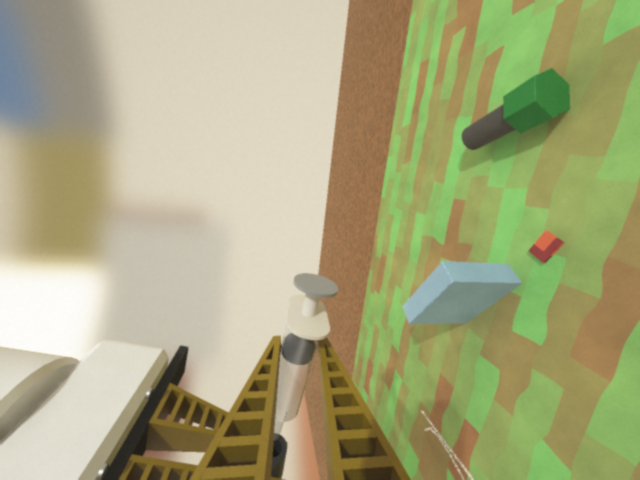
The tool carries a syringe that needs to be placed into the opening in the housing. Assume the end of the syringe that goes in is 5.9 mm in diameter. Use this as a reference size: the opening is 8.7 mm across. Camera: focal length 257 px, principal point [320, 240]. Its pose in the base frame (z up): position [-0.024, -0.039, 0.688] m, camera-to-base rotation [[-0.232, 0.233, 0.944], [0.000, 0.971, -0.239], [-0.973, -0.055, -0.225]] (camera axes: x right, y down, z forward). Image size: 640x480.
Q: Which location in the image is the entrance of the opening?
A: [273, 447]
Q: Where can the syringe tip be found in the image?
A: [274, 435]
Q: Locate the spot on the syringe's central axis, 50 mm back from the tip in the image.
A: [296, 356]
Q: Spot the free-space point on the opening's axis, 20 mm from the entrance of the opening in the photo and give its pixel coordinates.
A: [277, 421]
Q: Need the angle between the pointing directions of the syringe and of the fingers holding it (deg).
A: 95°
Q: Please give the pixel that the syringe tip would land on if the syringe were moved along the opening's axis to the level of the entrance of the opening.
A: [273, 440]
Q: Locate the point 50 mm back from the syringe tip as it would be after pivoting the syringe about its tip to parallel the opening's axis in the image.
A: [285, 362]
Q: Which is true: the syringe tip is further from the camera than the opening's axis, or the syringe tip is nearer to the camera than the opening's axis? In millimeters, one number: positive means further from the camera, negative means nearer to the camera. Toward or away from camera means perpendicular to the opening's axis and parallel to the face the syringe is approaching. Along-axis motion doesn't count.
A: +3
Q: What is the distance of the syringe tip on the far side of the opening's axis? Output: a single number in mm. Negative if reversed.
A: +3
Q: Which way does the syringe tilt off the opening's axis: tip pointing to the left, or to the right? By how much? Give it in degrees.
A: Left, 5°
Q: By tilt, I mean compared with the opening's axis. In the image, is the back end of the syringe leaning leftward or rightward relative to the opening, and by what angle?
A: Rightward, 5°
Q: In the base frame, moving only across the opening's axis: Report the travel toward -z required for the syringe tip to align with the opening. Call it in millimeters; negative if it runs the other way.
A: 0
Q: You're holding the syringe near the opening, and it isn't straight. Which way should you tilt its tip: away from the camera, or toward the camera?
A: away
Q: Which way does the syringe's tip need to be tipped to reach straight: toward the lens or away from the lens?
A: Away from the lens, by 6°.
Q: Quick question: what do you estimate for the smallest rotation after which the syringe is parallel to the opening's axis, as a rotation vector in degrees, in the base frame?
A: [-5, 4, -5]
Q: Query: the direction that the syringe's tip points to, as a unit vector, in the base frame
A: [0.50, 0.85, 0.13]
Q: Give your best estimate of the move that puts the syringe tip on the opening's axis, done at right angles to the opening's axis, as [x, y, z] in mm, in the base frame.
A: [-2.8, 2.0, 0.3]
